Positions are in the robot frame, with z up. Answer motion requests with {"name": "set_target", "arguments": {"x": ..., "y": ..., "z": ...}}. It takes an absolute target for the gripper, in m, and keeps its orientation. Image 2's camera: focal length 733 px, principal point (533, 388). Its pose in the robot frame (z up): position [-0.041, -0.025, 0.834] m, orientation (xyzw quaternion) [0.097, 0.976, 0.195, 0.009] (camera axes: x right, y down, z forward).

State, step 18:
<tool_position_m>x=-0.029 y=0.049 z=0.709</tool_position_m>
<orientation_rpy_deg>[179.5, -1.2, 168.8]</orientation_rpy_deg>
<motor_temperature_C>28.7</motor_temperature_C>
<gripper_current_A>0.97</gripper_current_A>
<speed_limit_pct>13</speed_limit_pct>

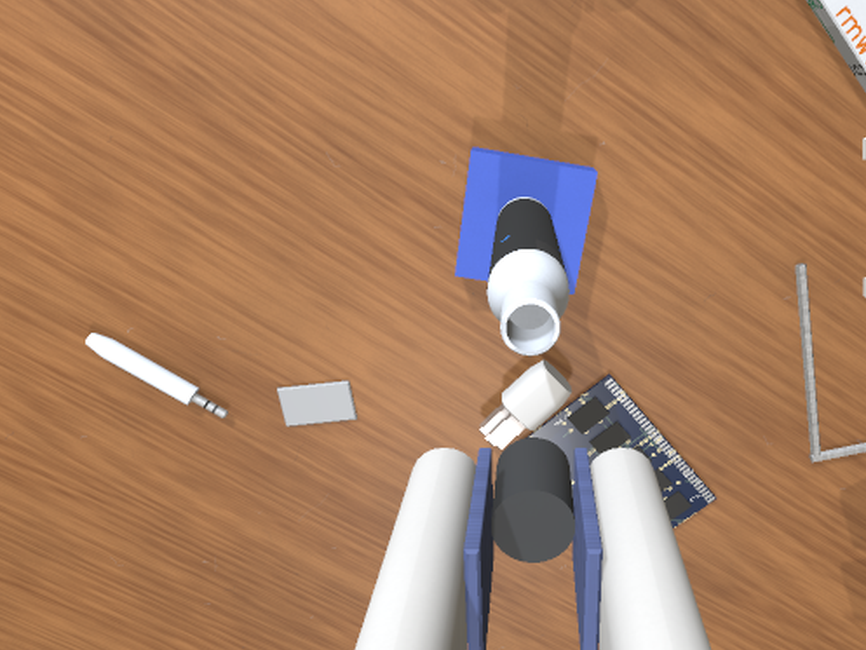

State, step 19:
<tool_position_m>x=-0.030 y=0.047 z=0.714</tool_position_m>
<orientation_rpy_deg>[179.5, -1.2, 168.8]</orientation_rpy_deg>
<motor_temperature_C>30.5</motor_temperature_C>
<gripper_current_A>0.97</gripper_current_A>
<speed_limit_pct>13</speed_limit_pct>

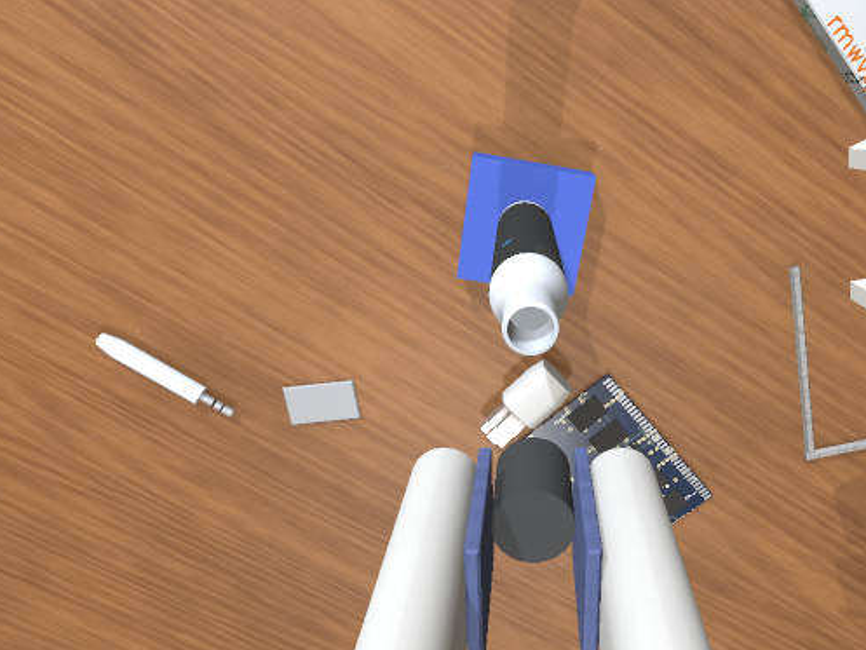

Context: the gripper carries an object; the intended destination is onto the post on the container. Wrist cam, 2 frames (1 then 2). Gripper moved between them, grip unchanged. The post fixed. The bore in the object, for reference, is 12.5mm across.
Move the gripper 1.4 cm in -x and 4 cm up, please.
{"name": "set_target", "arguments": {"x": -0.044, "y": 0.047, "z": 0.754}}
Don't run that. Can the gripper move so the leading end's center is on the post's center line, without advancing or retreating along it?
{"name": "set_target", "arguments": {"x": -0.035, "y": 0.020, "z": 0.714}}
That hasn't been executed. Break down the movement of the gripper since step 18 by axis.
x=-0.001 y=-0.002 z=0.005
